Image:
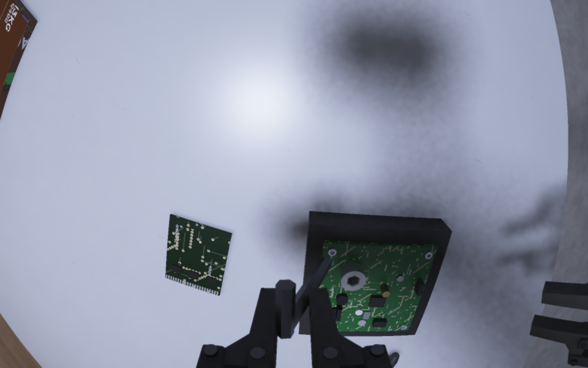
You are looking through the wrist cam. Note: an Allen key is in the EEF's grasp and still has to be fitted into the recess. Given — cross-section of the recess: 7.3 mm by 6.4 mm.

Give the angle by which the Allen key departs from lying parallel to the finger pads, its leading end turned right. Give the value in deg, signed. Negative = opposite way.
21.1

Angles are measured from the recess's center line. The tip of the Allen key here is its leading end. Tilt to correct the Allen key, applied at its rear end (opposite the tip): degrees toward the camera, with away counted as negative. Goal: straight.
-9.4°

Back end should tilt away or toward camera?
away

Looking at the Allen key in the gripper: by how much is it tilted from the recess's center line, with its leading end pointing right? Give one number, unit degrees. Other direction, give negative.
16.7

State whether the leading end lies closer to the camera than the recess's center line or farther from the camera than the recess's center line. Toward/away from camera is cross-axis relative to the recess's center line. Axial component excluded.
closer

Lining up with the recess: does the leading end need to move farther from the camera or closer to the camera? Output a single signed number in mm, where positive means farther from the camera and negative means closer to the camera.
23.5

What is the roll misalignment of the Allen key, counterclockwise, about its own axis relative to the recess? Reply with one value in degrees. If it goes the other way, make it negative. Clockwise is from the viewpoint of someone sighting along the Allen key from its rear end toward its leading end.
2.9

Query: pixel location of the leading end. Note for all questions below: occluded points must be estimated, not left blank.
(325, 262)

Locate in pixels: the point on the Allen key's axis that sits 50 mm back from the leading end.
(288, 320)

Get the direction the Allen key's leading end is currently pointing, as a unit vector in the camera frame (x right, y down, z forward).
[0.36, -0.21, 0.91]

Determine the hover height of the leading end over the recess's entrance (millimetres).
10.9 mm

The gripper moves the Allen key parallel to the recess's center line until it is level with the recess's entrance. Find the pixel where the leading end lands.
(324, 251)

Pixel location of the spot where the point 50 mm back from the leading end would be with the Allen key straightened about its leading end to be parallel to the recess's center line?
(329, 335)

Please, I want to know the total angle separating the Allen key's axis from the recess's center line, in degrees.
19.1°
